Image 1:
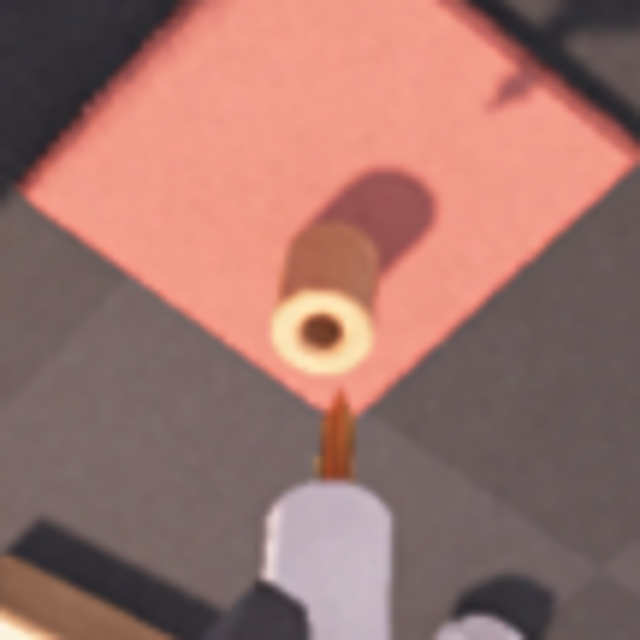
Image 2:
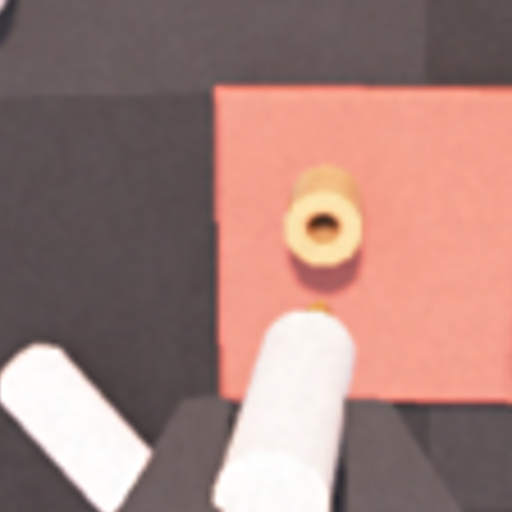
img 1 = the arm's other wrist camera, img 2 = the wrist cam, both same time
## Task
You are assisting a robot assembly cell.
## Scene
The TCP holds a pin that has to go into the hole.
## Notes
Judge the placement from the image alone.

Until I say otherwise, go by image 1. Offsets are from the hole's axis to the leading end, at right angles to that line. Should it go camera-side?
No.
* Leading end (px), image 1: (341, 391)
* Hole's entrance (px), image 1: (322, 334)
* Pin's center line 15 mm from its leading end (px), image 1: (332, 511)
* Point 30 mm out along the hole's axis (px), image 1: (294, 552)
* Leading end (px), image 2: (321, 301)
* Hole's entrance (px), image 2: (323, 230)
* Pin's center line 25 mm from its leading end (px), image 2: (301, 384)
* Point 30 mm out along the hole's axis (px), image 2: (314, 324)
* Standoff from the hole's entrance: 12.7 mm
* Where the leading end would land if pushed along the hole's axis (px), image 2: (324, 263)
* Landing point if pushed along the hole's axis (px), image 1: (350, 305)
